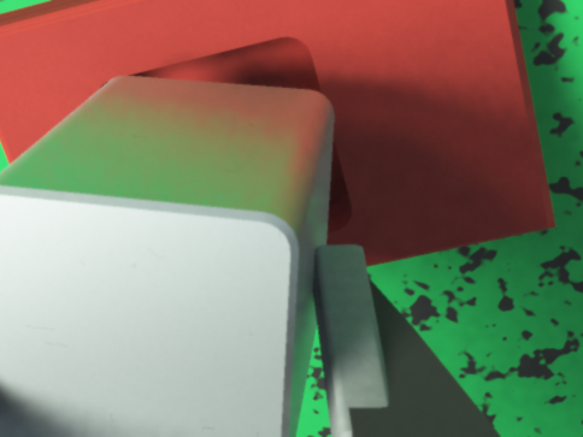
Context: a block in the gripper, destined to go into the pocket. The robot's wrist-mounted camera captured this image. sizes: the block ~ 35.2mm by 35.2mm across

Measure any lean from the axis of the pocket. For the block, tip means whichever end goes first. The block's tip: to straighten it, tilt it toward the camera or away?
Toward, by 6°.
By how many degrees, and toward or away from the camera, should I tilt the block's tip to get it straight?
6 degrees, toward the camera.
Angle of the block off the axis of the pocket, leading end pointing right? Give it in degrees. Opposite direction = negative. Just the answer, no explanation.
8
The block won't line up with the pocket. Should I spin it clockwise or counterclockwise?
Spin it 17° counterclockwise.
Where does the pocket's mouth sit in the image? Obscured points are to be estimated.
[225, 157]
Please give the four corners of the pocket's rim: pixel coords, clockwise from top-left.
[88, 85], [305, 31], [357, 227], [154, 271]
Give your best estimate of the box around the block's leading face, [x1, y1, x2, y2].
[107, 77, 330, 305]
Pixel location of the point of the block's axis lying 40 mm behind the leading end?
[146, 317]
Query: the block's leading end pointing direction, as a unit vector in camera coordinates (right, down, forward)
[0.19, -0.24, 0.95]
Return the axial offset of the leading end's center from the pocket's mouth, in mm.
12.2 mm
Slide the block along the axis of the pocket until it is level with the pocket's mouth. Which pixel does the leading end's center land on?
[218, 157]
